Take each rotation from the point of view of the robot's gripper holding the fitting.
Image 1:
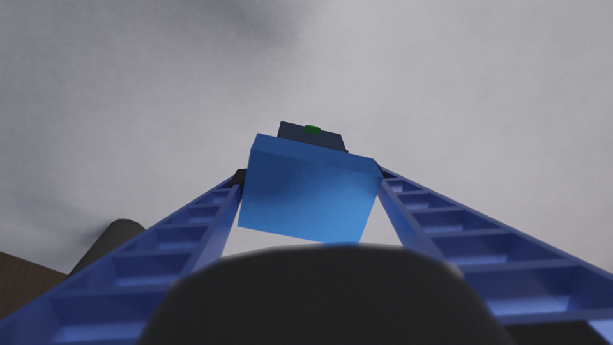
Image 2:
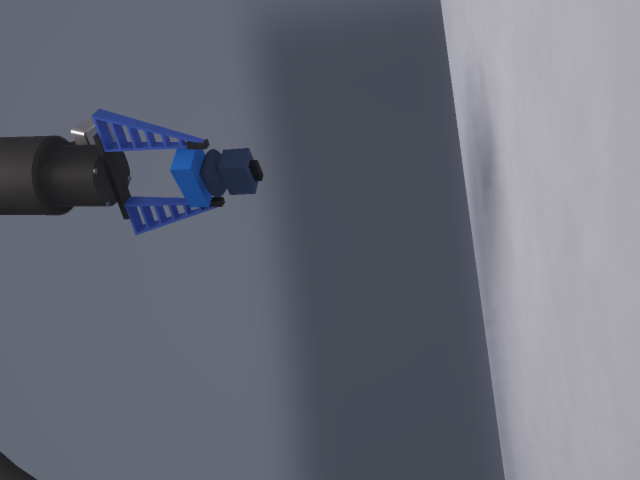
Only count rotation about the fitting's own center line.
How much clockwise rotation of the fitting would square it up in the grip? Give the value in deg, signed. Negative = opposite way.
-17
